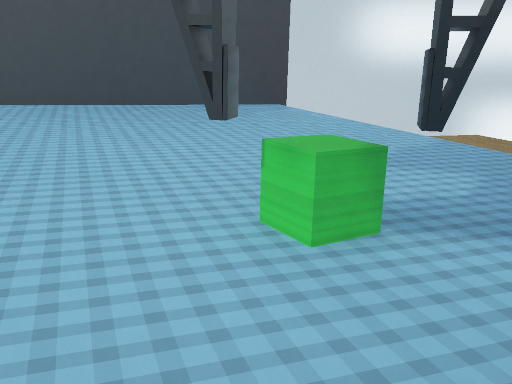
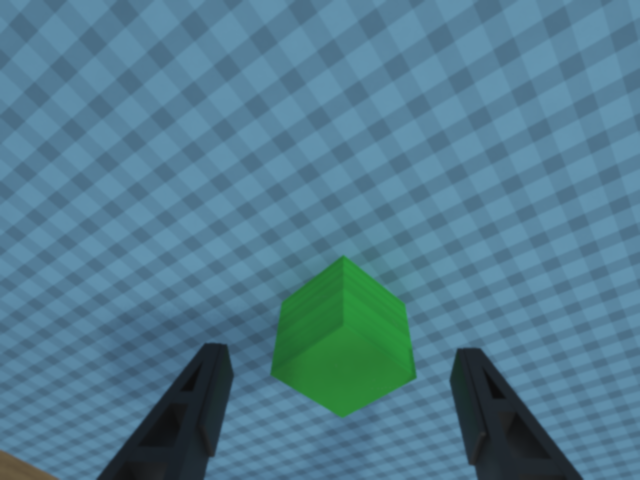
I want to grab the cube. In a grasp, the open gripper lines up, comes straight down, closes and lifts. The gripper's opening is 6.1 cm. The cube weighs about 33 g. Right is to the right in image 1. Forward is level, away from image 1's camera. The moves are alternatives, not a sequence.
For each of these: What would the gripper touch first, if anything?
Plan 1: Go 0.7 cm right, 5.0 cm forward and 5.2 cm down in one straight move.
The table
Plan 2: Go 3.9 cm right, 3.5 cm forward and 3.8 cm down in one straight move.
The cube
